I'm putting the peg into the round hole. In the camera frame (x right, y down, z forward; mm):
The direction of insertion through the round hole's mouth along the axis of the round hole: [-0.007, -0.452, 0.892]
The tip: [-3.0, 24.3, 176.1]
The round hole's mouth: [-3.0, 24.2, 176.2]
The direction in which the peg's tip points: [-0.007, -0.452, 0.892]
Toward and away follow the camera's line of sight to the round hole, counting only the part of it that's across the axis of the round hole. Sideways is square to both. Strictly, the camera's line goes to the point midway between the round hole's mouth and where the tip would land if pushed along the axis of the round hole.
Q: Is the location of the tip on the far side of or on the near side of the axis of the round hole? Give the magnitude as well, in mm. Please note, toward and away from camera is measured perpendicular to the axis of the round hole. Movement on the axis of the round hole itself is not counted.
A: 0.0 mm
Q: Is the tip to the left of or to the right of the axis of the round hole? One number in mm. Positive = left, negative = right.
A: 0.0
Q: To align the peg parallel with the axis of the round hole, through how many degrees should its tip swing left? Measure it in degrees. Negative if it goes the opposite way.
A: 0
